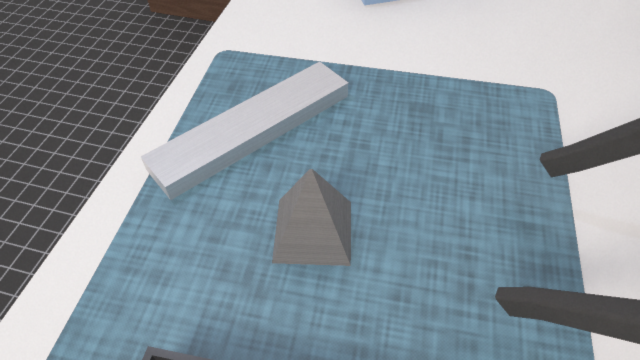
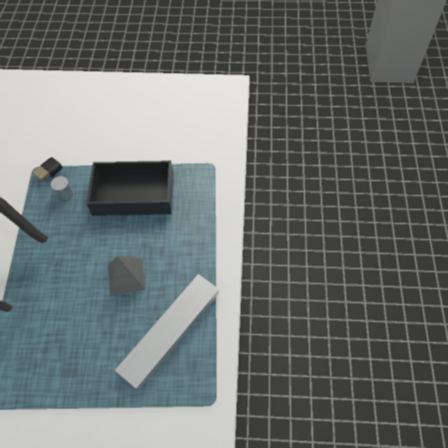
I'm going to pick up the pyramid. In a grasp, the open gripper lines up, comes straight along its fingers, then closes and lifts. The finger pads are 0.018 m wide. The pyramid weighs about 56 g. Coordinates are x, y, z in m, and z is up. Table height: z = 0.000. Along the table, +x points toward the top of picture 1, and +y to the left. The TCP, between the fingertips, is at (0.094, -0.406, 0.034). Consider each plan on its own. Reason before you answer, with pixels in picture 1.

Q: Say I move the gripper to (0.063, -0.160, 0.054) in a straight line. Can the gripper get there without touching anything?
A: Path of the gripper's tip: (527, 226) to (102, 256)
Height above the table: 0.034 m to 0.054 m
After 0.150 m, a finger hits the pyramid at (325, 180).
Answer: No

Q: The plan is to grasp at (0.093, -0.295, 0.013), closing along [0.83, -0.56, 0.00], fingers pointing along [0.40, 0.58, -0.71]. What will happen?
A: Open fingertips: (298, 308) and (384, 193)
Their height above the table: 0.013 m
Way in: clear.
The fingers overlap it by 0.003 m from their tips.
They meet a corner or a slope.
That's too steep for friction to hold.
Answer: It slips out as the fingers close.

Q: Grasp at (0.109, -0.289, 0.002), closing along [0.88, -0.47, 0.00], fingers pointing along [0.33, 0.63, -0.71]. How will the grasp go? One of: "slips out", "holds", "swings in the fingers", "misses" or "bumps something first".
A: Open fingertips: (298, 296) and (366, 182)
Their height above the table: 0.002 m
Way in: a finger hits the table at (308, 314).
Answer: bumps something first
